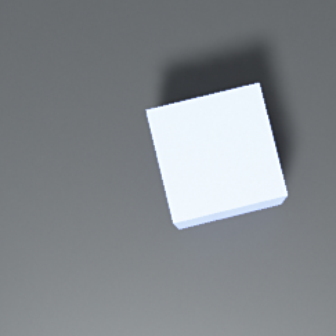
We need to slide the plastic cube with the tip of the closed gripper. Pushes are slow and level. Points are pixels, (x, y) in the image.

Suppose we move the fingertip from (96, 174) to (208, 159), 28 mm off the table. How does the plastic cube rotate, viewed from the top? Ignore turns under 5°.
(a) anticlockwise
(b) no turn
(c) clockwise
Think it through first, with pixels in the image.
In the image, it goes mostly right.
The center of mass is at (217, 159).
The push's line passes through the center of mass.
Pushing right, through the center of mass, slides it with almost no turn.
Answer: b
